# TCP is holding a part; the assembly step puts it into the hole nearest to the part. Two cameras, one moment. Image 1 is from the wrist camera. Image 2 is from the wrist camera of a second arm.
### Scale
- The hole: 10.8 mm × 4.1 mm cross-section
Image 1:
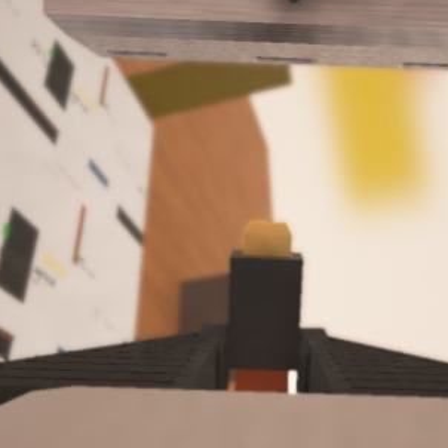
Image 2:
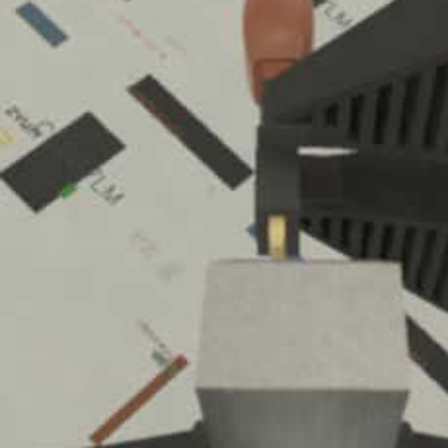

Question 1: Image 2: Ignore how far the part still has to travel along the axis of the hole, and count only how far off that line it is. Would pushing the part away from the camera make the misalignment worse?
Yes
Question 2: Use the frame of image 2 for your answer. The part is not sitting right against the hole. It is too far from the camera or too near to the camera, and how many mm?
Too far from the camera, by 2.1 mm.
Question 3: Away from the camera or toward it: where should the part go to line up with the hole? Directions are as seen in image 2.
Toward it
